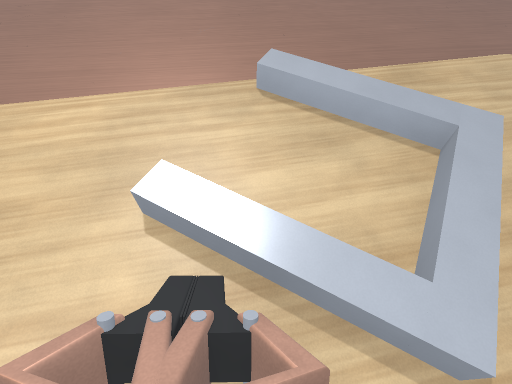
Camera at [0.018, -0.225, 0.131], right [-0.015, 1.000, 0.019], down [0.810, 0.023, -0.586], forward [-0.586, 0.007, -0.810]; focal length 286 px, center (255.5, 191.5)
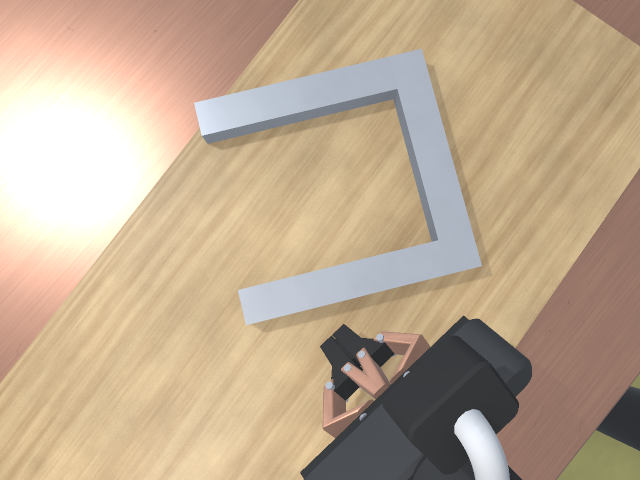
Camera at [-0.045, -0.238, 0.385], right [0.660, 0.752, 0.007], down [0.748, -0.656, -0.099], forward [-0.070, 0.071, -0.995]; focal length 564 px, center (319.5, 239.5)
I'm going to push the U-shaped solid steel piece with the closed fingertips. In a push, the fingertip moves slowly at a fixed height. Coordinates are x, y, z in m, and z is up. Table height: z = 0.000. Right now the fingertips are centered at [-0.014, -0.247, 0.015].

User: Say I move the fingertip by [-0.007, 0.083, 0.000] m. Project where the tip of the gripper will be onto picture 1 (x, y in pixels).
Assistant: [402, 280]

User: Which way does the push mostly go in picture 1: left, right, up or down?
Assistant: right

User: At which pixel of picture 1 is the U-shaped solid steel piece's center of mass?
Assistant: [364, 172]

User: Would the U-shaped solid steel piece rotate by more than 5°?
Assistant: Yes.
